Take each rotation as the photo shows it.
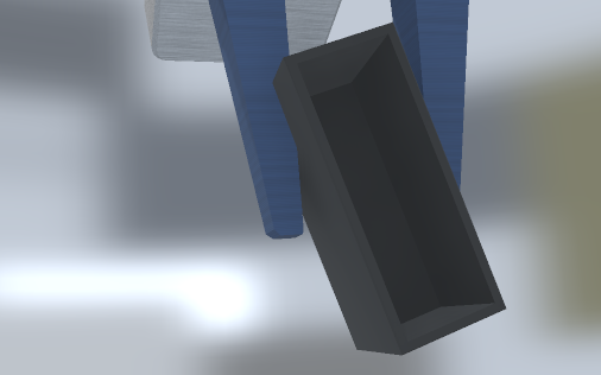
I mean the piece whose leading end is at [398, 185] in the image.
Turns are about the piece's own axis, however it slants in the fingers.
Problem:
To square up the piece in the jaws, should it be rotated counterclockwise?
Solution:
no
